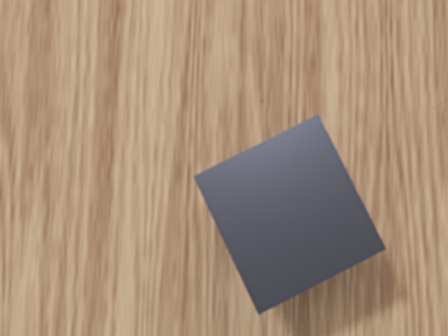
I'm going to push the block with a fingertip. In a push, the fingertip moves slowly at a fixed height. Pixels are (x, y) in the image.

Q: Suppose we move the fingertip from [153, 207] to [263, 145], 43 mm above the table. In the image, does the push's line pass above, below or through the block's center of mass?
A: Above it

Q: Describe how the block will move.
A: It slides, and turns clockwise by about 45° (seen from above).
